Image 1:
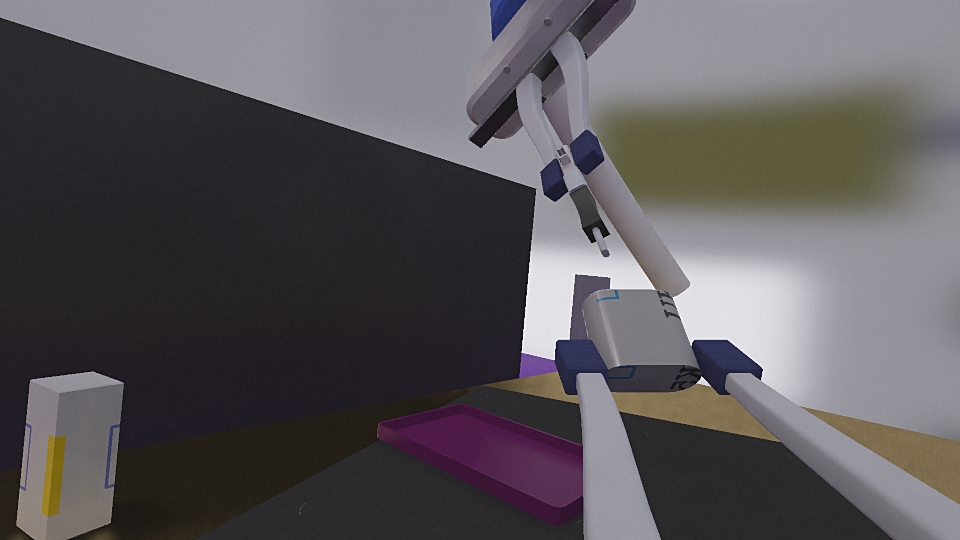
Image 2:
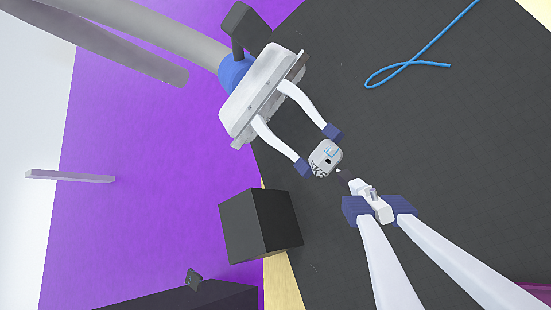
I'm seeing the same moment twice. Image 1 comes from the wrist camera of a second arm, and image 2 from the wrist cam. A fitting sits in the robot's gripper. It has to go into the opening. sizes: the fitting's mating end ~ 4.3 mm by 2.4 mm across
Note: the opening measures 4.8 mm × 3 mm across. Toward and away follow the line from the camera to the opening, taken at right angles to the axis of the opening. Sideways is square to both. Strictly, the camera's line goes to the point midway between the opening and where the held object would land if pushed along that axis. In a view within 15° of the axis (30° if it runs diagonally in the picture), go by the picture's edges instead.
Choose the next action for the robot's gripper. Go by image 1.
Swing the fitting's back end 5.1 degrees right, pivoting on its tip. Turn it 32.3 degrees counterclockwise, as seen from its back end. Move the fitting 1.4 mm right and 1.5 mm towards the camera. Then guide it straight in.

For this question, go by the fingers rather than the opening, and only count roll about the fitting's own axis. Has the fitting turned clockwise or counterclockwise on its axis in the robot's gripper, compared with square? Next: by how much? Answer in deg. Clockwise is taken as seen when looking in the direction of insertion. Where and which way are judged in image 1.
counterclockwise, 18.6 degrees
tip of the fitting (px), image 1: [605, 253]
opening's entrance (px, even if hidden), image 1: [622, 298]
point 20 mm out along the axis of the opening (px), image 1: [609, 252]
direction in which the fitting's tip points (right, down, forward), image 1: [0.08, 0.69, -0.72]
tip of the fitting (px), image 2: [337, 171]
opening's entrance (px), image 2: [328, 161]
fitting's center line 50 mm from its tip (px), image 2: [370, 200]
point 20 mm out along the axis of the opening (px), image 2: [334, 170]
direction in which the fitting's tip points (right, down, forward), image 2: [-0.08, -0.21, 0.97]
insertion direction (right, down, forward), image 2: [0.00, -0.26, 0.97]
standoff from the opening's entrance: 21.5 mm
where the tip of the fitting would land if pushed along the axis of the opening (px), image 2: [331, 162]
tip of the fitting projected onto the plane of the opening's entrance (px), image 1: [618, 302]

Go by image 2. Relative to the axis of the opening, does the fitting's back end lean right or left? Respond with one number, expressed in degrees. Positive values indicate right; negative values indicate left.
4.4
